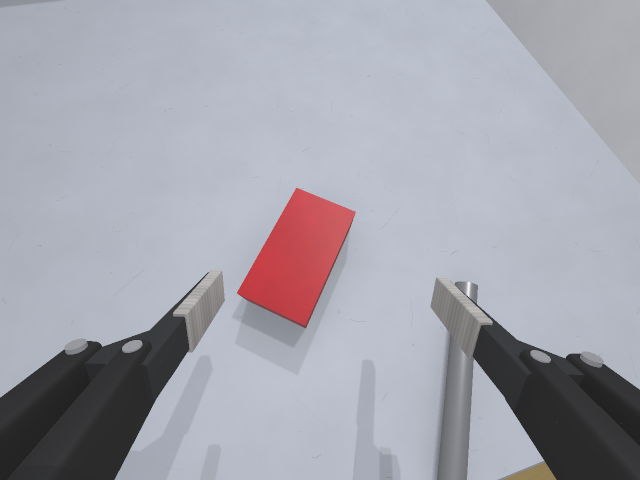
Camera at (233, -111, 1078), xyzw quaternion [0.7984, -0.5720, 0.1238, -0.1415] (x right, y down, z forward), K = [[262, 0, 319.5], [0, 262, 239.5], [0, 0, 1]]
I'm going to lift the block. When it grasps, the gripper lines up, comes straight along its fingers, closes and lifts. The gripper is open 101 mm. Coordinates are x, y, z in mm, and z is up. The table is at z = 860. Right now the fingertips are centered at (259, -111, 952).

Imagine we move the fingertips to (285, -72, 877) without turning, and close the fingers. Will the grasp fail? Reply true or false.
false

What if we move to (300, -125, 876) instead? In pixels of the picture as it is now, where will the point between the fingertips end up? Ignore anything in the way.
(354, 264)

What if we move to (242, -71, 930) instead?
(247, 301)

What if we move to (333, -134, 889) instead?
(379, 226)

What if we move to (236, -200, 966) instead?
(539, 415)
